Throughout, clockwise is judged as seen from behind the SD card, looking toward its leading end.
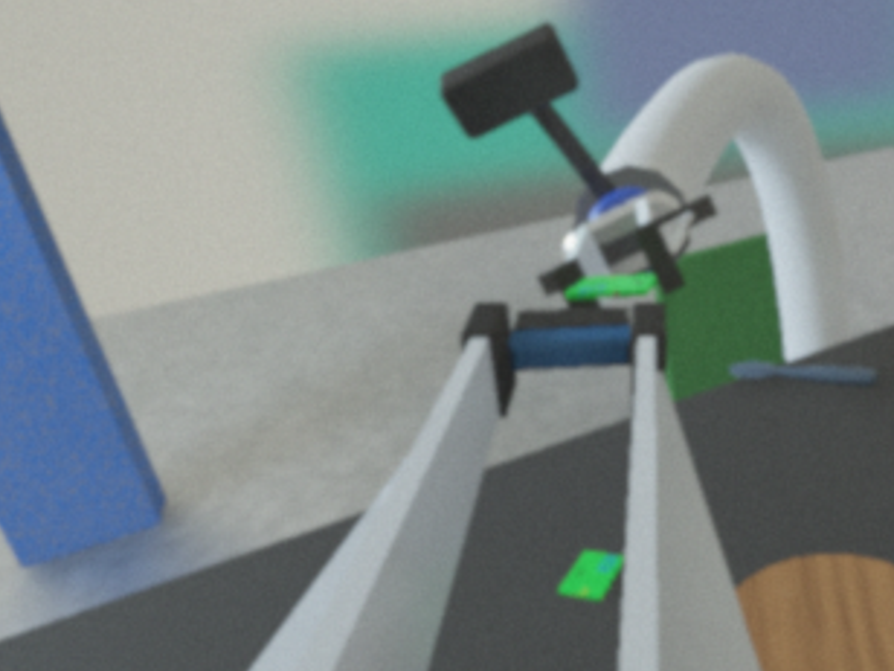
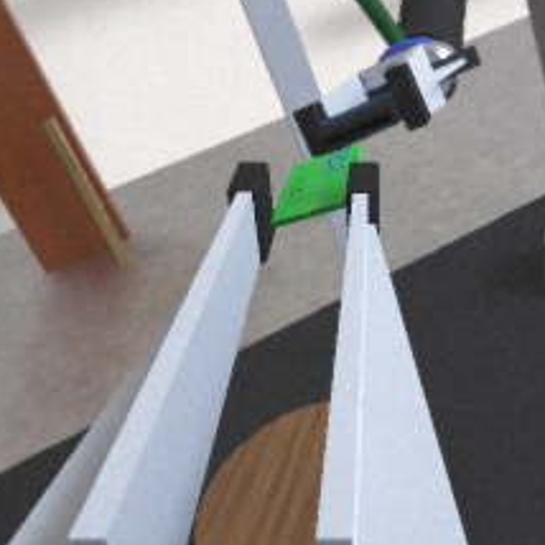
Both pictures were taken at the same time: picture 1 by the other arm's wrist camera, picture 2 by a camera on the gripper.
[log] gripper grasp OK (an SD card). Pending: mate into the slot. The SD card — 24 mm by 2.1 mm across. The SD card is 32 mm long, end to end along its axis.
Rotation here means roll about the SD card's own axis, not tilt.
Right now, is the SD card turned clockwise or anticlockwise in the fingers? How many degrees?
Anticlockwise, 23°
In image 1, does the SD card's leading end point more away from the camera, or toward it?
Toward
